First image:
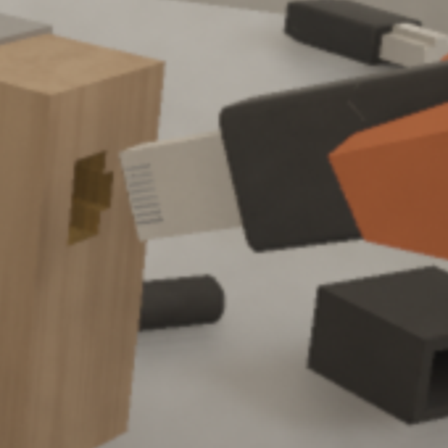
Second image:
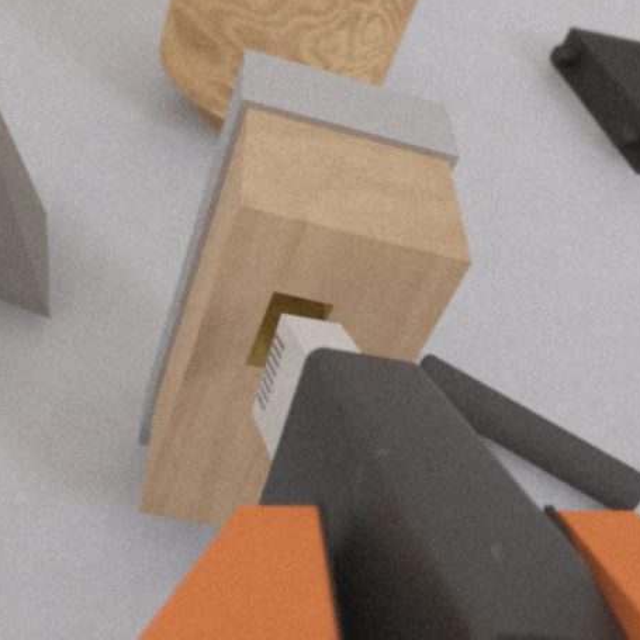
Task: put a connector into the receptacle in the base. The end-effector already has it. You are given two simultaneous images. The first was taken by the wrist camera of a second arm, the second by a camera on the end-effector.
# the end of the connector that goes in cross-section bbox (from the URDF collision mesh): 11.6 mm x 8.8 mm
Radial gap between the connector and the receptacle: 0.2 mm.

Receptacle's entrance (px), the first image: (86, 198)
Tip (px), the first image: (139, 192)
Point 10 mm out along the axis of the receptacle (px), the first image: (151, 218)
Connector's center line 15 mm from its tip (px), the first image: (249, 174)
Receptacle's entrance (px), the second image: (288, 335)
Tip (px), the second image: (294, 367)
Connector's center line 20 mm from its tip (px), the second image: (353, 471)
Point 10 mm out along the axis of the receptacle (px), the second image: (287, 400)
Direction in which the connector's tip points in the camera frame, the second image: [-0.23, -0.38, 0.89]
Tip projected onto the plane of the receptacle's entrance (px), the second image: (294, 316)
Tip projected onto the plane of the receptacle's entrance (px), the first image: (88, 176)
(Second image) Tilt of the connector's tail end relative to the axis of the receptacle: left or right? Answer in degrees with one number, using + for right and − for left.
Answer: +14
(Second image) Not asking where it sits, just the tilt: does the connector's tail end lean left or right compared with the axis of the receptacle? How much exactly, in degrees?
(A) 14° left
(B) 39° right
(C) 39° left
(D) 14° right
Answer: D
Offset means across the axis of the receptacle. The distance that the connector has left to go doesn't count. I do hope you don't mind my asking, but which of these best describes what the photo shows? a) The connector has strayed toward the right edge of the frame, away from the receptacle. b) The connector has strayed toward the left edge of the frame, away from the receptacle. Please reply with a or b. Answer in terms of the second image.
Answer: a
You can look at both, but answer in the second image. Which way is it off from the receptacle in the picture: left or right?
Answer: Right
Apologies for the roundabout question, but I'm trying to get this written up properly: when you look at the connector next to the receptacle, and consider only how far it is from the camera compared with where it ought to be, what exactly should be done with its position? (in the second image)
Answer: Move it farther from the camera
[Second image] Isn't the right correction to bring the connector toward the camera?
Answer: No
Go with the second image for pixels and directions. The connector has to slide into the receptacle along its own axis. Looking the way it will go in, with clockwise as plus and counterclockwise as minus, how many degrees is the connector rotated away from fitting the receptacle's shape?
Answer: +2°
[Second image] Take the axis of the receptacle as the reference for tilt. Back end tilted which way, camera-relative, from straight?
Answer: Toward the camera.
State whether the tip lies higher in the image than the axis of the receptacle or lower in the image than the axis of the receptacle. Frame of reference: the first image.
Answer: Higher
